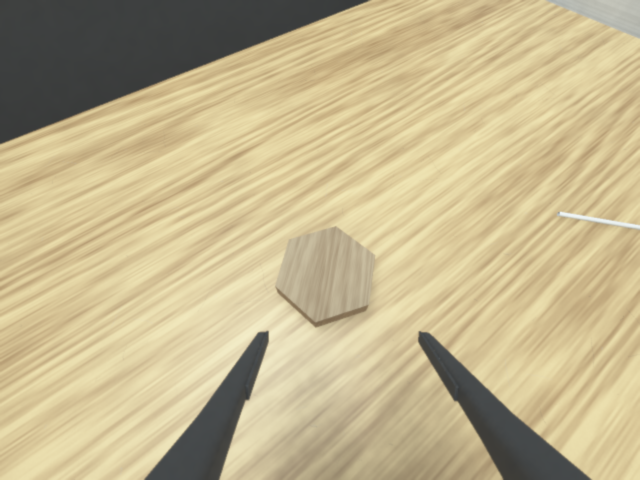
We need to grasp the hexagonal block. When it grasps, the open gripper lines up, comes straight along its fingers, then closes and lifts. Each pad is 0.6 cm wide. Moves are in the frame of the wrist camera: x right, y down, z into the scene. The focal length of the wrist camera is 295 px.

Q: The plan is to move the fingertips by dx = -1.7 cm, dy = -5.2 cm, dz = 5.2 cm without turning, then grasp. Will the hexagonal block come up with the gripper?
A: No
